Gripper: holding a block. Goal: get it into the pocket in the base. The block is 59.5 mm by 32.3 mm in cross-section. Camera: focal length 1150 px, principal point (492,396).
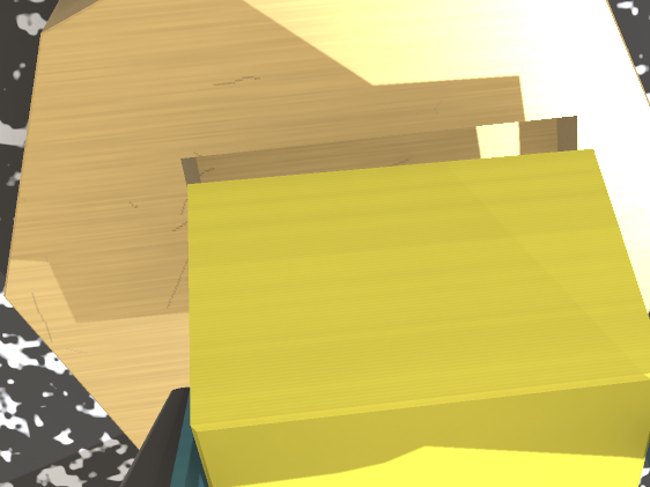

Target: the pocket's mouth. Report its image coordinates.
(393,239)

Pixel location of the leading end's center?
(398,241)

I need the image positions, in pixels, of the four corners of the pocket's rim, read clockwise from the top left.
(180,158), (577,115), (579,310), (223,354)

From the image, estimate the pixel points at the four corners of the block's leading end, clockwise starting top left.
(192,184), (588,149), (570,290), (225,325)

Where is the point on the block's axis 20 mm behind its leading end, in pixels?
(414,338)

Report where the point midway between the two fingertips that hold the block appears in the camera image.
(426,398)

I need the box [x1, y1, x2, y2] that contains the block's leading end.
[192, 149, 588, 325]

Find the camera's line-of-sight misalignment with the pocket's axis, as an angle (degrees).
27°

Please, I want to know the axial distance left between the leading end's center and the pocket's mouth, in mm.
13.4 mm

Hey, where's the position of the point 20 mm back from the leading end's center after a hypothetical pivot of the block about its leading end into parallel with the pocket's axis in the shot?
(410,304)

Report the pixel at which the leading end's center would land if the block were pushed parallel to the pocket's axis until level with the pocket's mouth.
(391,205)

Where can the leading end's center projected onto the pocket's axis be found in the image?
(400,276)

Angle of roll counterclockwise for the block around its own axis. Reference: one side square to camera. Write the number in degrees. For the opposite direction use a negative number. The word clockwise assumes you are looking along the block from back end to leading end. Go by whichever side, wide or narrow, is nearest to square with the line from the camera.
-5

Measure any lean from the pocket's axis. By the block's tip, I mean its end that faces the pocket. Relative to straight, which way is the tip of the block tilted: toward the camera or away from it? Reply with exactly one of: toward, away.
toward

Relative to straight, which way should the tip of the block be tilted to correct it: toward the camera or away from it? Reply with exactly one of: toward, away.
away

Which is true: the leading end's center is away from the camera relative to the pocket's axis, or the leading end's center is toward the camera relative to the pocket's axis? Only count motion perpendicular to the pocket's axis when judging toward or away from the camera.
Toward

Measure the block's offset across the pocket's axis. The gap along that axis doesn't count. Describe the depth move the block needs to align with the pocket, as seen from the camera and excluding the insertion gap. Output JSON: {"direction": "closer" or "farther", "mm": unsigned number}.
{"direction": "farther", "mm": 6.2}

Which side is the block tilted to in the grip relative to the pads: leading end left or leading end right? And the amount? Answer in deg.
Left, 5°

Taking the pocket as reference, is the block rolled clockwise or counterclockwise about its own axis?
Clockwise

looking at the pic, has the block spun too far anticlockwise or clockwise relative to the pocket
clockwise

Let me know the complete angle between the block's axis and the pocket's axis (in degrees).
19°
